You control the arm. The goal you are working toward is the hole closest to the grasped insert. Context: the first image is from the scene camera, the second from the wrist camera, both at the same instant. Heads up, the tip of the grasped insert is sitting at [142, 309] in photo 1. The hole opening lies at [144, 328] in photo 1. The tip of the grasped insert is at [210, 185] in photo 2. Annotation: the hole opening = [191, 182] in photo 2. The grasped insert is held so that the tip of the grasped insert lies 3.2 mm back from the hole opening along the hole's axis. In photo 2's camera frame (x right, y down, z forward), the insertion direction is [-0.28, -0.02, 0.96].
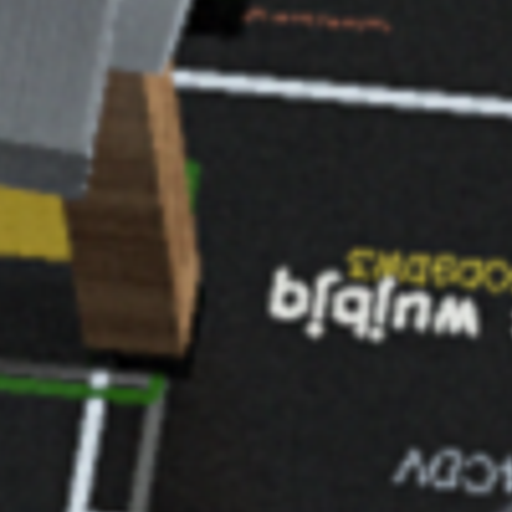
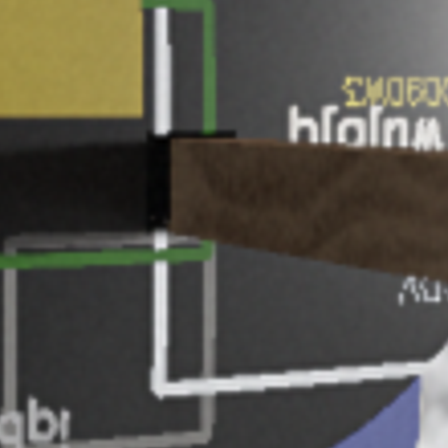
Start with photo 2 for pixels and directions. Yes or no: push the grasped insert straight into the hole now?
Yes. It's lined up and straight, so slide it straight in.
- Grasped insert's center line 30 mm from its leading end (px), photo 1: [112, 112]
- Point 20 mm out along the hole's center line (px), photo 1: [125, 199]
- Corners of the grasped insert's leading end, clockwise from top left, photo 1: [100, 262], [198, 271], [184, 357], [86, 348]
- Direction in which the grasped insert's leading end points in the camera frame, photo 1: [0.04, 0.44, 0.90]
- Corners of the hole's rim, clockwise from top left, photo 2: [148, 134], [233, 134], [232, 228], [148, 231]
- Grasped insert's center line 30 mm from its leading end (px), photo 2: [416, 209]
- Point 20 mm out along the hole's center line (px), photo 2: [314, 194]
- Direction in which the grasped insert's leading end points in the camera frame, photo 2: [-0.27, -0.03, 0.96]
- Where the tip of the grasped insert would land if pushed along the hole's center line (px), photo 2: [192, 183]
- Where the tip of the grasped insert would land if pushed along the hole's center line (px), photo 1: [145, 329]
